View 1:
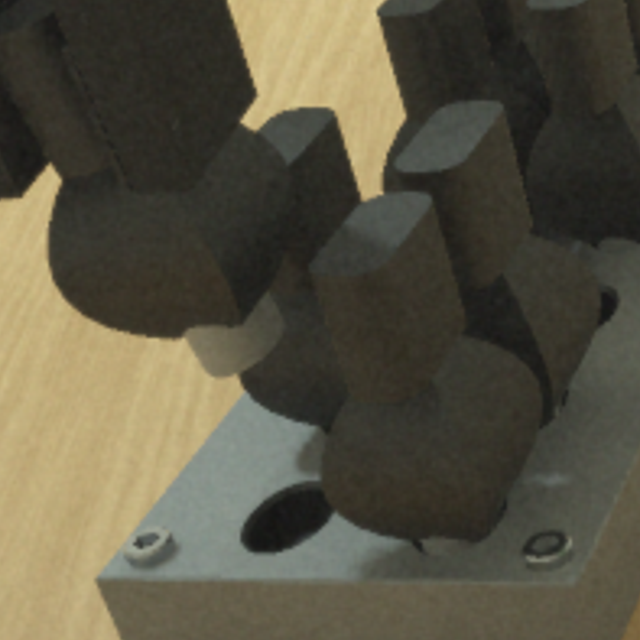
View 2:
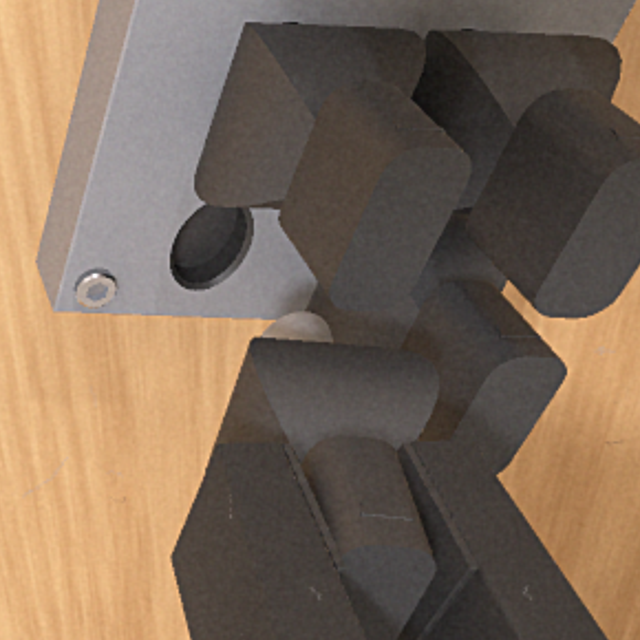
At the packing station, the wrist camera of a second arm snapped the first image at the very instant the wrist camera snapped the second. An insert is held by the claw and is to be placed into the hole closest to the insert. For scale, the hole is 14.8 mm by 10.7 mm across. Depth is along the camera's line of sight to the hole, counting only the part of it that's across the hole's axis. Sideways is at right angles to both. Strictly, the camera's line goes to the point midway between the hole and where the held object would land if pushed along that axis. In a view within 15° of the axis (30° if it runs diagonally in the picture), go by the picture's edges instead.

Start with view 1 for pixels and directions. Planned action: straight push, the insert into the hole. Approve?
Not yet. Tilt the insert's rear end 9 deg to the right and 5 deg toward the viewer, pivoting on its tip. Roll it 3 deg clockwise, as seen from its rear end. Shift the insert 2.1 mm to the left and 2.5 mm away from the viewer. Then slide it straight in.
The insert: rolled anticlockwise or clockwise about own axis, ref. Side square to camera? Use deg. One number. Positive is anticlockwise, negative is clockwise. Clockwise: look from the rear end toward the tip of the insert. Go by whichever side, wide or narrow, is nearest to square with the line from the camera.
-36
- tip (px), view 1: (246,348)
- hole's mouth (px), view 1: (289,516)
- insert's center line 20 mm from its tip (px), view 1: (170,215)
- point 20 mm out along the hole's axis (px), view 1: (245,394)
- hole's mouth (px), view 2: (211,245)
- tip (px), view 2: (289,351)
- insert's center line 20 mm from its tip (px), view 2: (314,442)
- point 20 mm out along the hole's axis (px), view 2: (251,315)
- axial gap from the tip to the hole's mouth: 27.8 mm
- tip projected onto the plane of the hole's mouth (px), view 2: (229,251)
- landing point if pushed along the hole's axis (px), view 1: (308,520)
